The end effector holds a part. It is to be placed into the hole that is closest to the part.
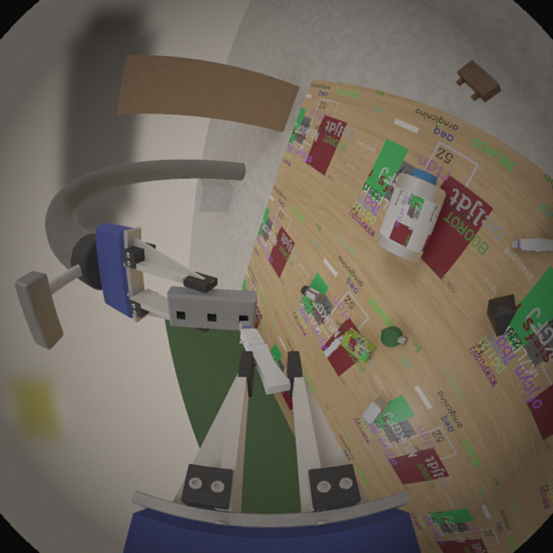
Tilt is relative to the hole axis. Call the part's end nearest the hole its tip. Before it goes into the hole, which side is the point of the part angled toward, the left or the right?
It's angled toward the left.
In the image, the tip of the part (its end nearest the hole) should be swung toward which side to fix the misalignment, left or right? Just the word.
right
